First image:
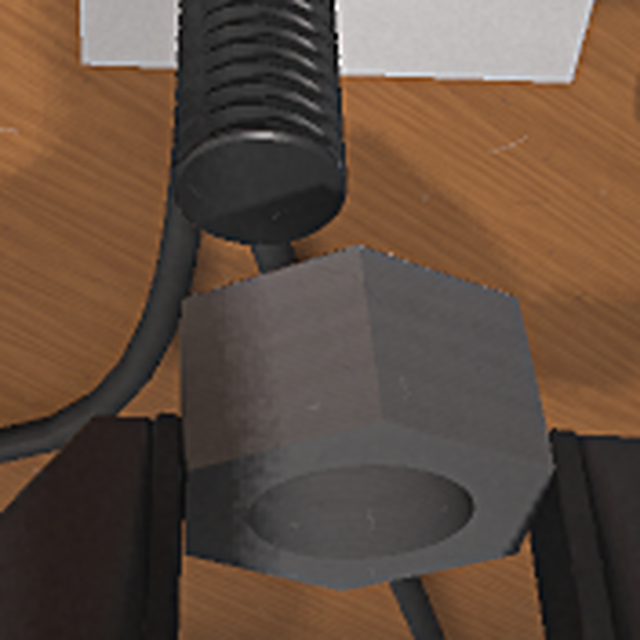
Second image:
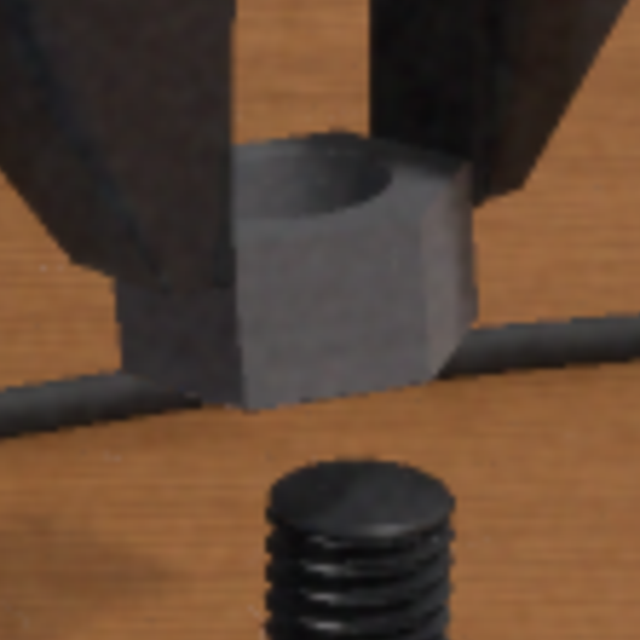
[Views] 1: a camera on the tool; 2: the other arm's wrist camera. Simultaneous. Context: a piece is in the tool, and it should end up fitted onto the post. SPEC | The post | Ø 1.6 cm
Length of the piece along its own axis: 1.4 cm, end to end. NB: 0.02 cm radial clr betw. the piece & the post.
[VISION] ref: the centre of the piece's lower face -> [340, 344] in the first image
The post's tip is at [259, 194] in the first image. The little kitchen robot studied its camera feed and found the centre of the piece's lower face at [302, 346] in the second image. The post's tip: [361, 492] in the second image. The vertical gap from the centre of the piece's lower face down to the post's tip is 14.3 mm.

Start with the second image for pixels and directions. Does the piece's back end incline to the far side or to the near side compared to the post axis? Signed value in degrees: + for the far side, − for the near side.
1
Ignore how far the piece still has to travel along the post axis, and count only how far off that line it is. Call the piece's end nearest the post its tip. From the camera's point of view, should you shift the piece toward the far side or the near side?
The far side
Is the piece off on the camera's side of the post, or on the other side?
the camera's side
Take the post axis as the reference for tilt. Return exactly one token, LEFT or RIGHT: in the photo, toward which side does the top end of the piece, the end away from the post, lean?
LEFT
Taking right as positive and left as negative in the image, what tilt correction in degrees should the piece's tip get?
-6°
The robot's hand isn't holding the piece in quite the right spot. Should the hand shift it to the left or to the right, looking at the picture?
It should shift it to the right.
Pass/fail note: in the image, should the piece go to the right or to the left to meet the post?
To the right
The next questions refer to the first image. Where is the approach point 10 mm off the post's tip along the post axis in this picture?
[260, 290]
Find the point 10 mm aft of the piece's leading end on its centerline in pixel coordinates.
[354, 466]
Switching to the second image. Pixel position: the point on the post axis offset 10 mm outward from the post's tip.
[364, 380]
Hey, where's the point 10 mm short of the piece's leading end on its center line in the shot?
[292, 229]
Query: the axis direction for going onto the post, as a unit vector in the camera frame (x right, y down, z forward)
[-0.03, 0.91, 0.41]
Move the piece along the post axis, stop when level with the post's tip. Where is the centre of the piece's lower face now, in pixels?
[299, 509]
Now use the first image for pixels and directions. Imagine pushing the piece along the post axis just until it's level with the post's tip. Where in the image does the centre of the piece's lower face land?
[331, 202]
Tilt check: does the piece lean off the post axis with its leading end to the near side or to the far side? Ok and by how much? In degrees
near side, 5 deg
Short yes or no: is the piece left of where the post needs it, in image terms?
No
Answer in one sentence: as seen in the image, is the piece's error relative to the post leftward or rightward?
Its error is rightward.
